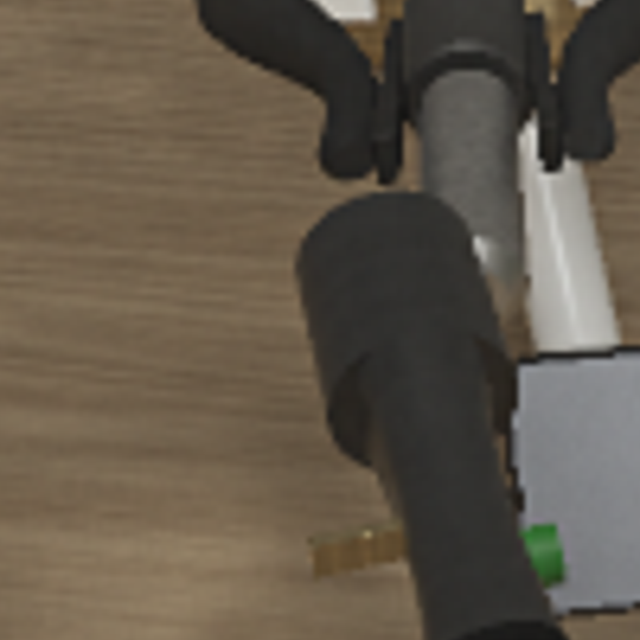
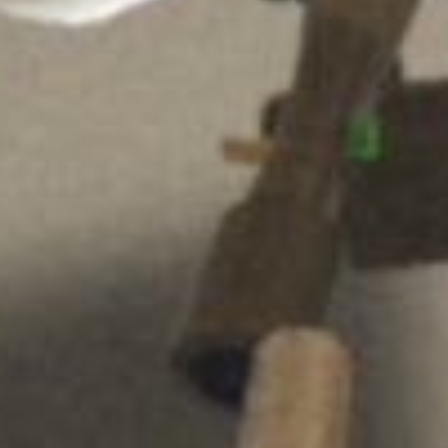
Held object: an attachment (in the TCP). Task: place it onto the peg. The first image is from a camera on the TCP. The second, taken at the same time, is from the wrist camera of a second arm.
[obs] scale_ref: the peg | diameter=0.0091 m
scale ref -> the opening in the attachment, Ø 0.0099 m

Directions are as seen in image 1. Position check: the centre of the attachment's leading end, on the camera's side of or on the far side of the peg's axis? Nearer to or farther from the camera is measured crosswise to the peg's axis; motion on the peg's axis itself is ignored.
Camera's side

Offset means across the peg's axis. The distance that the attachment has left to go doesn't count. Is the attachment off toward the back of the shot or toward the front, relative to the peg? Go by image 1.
Toward the front

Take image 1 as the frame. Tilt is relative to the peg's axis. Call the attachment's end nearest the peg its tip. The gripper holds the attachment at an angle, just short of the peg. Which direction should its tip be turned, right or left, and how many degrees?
Right, 10.1 degrees

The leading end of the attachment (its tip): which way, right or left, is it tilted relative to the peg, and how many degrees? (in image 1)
Left, 10.1°

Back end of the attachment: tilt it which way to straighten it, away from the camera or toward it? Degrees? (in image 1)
Toward the camera, 8.3°
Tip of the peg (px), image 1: (475, 297)
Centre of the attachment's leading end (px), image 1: (385, 259)
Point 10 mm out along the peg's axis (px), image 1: (477, 363)
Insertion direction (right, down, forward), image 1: [-0.16, -0.51, 0.85]
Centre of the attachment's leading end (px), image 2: (238, 379)
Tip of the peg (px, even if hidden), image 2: (303, 350)
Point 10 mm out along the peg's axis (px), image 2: (311, 281)
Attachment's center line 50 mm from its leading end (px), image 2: (347, 45)
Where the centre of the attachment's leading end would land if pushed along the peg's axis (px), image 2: (236, 392)
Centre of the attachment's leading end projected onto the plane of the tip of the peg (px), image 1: (385, 248)
